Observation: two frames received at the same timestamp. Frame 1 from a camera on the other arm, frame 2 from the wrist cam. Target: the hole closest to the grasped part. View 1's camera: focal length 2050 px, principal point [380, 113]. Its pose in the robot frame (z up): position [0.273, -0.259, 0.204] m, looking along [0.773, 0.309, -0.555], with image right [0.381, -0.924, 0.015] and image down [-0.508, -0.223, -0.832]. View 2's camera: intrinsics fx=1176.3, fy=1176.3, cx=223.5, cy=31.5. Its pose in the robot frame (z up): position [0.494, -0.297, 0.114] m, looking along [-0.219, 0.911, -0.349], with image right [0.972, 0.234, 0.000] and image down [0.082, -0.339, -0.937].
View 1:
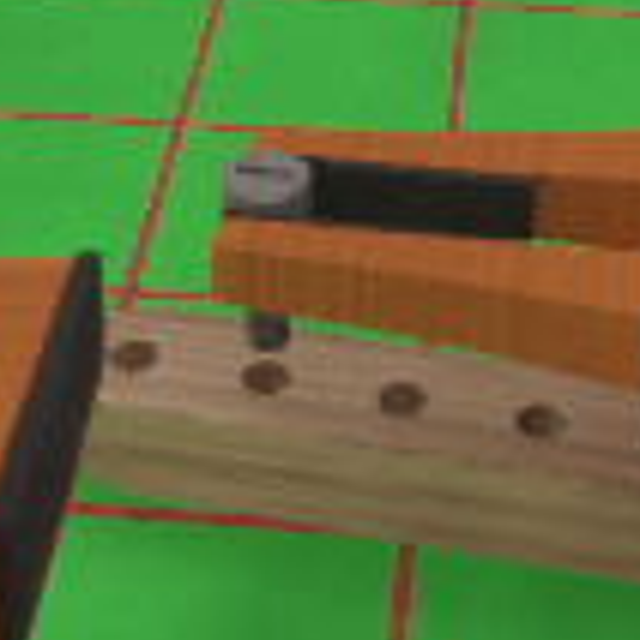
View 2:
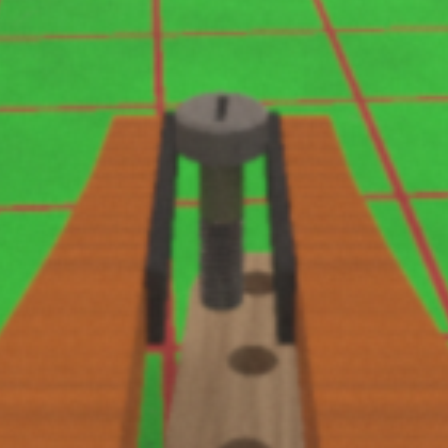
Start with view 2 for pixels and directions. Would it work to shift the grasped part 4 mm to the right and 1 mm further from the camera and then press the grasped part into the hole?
Yes. It's already straight, so go ahead.
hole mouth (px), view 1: [265, 377]
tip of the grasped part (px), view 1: [268, 340]
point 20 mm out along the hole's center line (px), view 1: [263, 263]
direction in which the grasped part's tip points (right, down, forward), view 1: [-0.02, 0.83, 0.55]
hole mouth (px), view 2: [252, 360]
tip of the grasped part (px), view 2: [221, 300]
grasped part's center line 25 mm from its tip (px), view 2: [221, 127]
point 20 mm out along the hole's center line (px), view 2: [253, 230]
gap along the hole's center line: 10 mm
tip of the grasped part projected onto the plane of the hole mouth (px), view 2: [221, 366]
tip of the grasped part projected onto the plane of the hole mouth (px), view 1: [269, 398]
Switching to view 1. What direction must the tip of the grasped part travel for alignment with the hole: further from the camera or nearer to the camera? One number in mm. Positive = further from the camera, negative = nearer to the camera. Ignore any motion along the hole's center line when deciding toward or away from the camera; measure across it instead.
4
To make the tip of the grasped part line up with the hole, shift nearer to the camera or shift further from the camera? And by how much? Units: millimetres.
further, 4 mm
